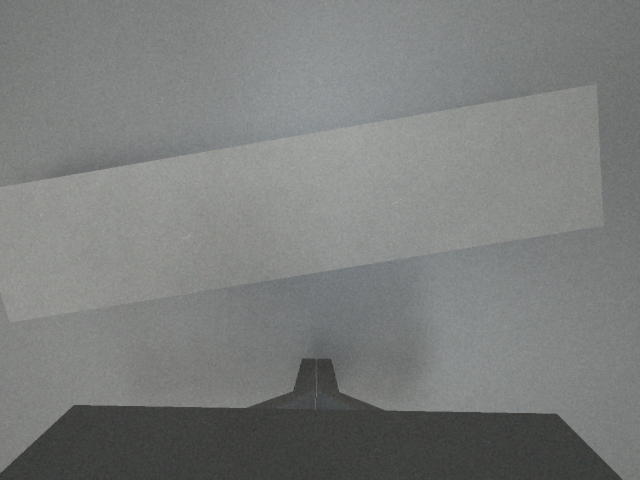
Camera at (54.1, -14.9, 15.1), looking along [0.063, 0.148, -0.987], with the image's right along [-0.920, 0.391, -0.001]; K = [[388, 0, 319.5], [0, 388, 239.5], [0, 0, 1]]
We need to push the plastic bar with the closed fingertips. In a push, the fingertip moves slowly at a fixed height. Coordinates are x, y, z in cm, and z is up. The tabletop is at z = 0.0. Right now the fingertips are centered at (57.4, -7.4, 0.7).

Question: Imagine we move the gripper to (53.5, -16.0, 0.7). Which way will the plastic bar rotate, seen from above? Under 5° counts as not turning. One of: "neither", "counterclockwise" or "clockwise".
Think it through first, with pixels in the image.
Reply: The push goes from (316, 382) to (321, 141).
In the image, it goes mostly up.
The center of mass is at (291, 205).
The push's line passes right of the center of mass.
Pushing up, right of the center of mass, turns it counterclockwise.
Answer: counterclockwise

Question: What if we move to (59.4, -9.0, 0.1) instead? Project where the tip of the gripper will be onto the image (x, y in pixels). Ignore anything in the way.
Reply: (256, 362)

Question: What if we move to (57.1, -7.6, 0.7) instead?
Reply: (320, 376)
